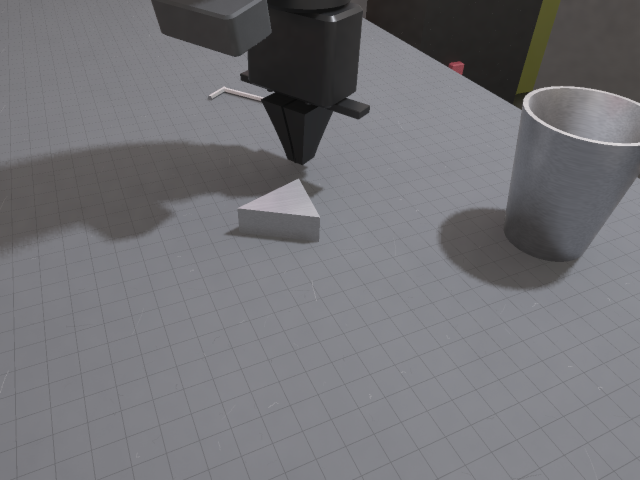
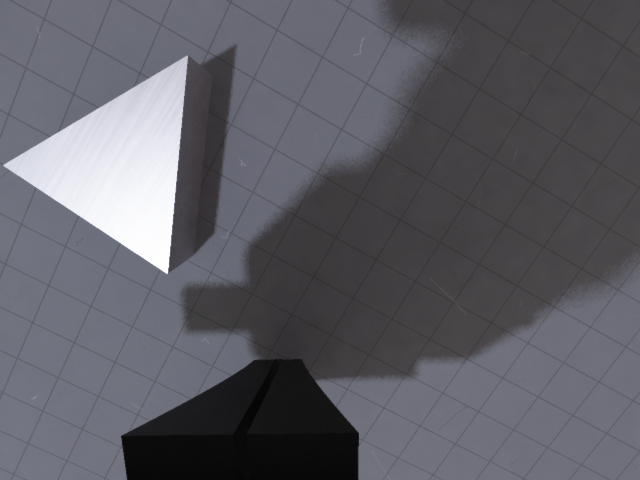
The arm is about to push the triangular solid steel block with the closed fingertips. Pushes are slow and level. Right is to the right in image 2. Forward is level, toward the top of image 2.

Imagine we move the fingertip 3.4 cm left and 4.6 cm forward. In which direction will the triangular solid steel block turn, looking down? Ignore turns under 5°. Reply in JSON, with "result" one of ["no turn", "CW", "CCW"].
{"result": "CW"}
